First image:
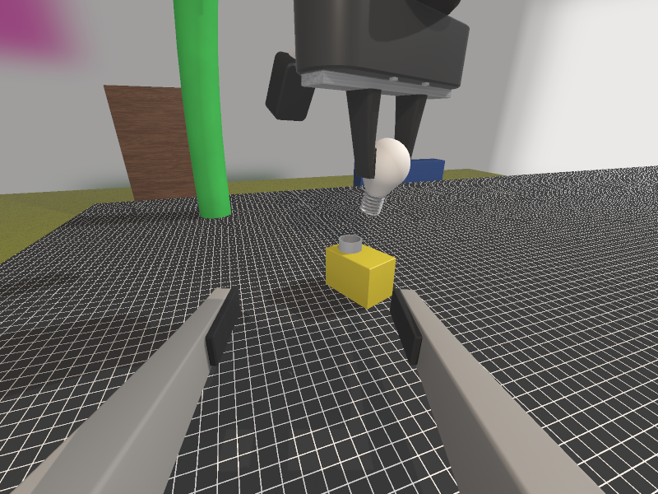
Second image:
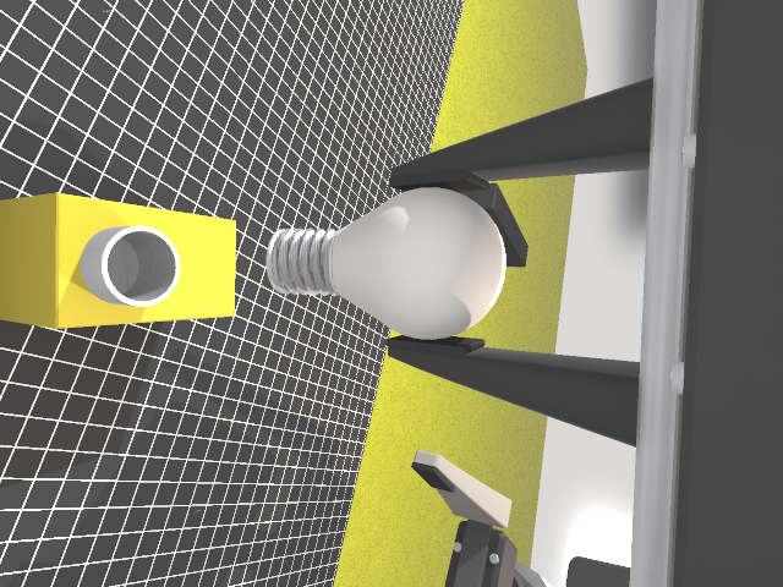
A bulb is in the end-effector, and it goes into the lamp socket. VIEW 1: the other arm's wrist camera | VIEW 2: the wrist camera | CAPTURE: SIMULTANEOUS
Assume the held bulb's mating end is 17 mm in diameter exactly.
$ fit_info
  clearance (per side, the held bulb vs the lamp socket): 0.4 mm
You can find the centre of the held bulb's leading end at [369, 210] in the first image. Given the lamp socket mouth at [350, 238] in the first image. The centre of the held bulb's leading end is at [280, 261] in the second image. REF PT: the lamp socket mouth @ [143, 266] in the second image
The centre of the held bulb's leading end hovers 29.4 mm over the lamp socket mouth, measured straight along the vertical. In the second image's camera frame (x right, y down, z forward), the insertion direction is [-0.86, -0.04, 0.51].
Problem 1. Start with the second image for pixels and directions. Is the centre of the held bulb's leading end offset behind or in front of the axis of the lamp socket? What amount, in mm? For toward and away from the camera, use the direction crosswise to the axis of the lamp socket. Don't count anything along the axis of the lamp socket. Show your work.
The second image: leading end at [280, 261], lamp socket at [143, 266]
The first image: leading end at [369, 210], lamp socket at [350, 238]
Let g be the gap along the axis, d the offset away from the second image's camera, and s the offset downward in the second image
s ≈ -1.8 mm
In the second image it looks 30.8 mm out along the axis: 0.52 g + 0.86 d + 0.01 s = 30.8
In the first image it looks 23.1 mm out along the axis: 0.93 g - 0.25 d - 0.27 s = 23.1
Solving: g = 29.2 mm, d = 18.2 mm
Answer: 18.2 mm behind
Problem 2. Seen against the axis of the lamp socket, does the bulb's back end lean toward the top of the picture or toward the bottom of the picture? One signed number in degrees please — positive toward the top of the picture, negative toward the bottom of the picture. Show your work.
Leading end at [280, 261]
50 mm back along its center line: [480, 265]
If it were straight, that would be at [465, 263]
The difference has a component of 1.4 px toward the bottom of the picture
At about 4.66 px/mm, that's 1.4 / 4.66 = 0.3 mm
Its back end leans asin(0.3 / 50) = 0° that way
Answer: 0
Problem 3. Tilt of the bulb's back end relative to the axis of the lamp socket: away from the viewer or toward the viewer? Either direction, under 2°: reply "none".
Away
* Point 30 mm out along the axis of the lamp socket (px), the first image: [351, 205]
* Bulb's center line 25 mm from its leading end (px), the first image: [379, 181]
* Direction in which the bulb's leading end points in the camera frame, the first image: [-0.20, 0.78, 0.59]
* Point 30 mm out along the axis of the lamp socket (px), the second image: [223, 268]
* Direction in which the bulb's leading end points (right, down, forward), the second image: [-0.97, -0.03, 0.23]
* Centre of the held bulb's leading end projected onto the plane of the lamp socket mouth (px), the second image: [205, 260]
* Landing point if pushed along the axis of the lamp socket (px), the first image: [367, 244]
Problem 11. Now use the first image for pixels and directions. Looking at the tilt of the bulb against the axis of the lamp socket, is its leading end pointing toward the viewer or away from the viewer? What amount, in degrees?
12° away
